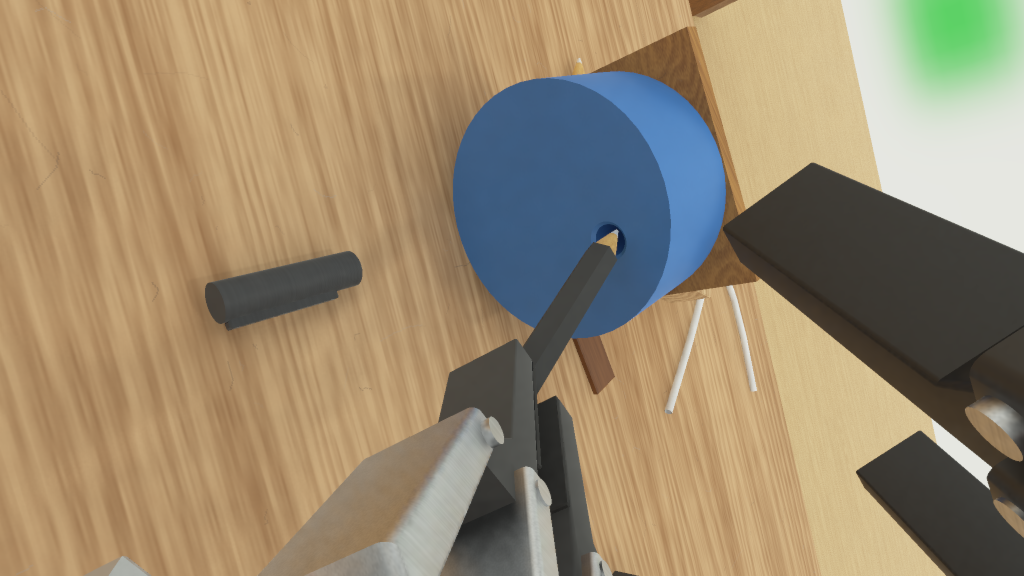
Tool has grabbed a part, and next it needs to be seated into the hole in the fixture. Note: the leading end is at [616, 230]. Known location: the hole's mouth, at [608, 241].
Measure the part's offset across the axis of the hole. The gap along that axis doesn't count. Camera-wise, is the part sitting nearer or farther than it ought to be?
nearer
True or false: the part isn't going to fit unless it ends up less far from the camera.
False
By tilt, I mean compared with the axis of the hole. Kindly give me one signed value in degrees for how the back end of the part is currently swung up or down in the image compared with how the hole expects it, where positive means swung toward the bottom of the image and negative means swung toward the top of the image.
+21°
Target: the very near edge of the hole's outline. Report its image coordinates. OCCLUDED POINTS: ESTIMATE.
[621, 234]
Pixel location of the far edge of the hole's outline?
[595, 247]
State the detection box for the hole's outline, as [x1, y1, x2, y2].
[593, 225, 623, 257]
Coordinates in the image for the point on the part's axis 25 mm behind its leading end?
[586, 278]
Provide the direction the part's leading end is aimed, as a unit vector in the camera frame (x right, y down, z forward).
[0.47, -0.63, 0.62]
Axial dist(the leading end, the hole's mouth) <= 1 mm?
Yes
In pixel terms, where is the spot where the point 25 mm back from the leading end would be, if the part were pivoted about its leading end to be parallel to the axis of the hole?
[574, 251]
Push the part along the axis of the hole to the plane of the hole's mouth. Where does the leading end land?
[617, 230]
